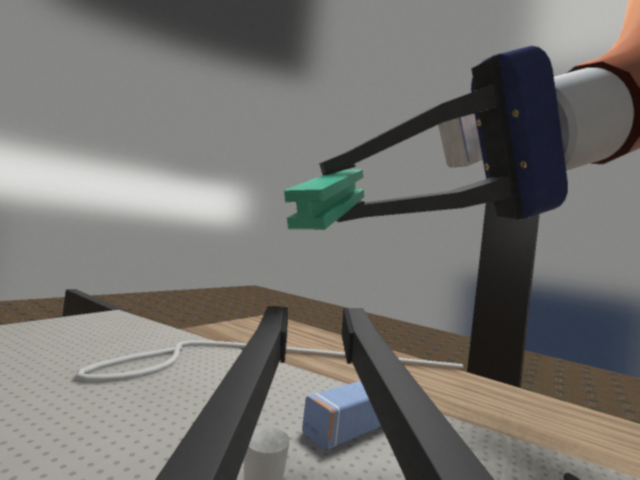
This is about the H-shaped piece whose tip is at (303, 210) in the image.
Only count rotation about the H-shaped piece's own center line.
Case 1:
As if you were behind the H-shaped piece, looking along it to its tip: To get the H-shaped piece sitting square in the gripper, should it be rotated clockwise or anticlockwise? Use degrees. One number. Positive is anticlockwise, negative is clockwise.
-11
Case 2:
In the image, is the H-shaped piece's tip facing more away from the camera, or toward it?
toward
